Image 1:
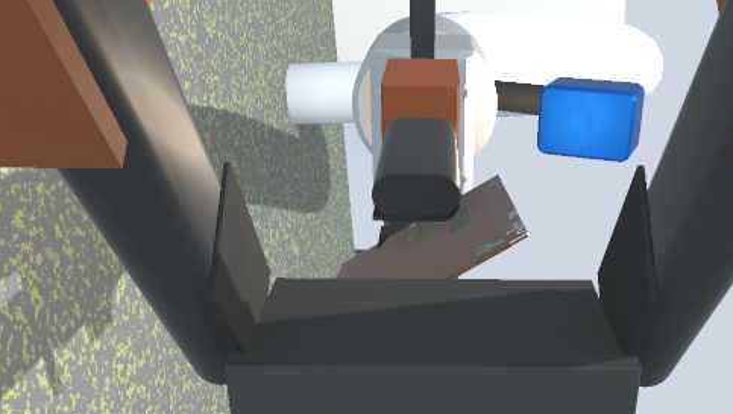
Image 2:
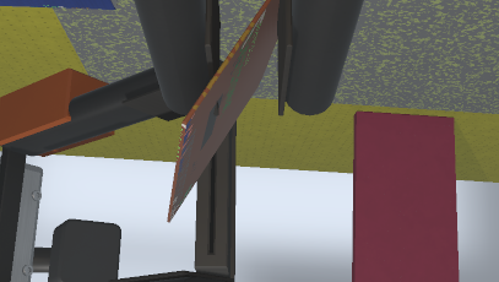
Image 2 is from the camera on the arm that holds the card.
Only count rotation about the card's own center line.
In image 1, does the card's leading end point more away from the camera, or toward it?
toward
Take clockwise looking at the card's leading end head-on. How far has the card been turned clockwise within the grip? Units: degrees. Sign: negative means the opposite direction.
-30
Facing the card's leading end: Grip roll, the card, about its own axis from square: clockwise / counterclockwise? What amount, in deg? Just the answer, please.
counterclockwise, 30°
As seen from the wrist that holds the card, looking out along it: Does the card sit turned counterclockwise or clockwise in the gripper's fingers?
clockwise
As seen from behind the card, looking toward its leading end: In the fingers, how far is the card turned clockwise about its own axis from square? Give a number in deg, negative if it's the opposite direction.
30
